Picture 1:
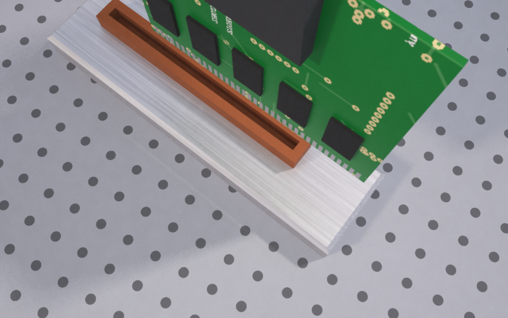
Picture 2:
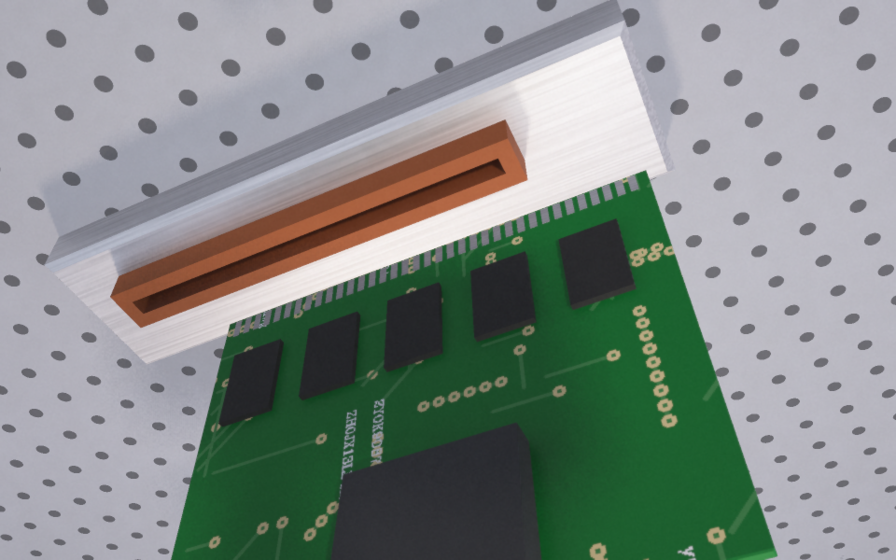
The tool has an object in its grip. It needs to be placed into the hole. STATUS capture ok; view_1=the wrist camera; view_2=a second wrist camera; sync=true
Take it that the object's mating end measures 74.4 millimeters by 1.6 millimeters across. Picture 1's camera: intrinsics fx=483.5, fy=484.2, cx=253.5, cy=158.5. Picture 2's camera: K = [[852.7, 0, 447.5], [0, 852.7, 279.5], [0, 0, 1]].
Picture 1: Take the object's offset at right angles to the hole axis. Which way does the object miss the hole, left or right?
right
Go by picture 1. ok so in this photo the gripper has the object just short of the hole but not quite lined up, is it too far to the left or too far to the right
too far to the right
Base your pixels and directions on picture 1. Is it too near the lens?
Yes
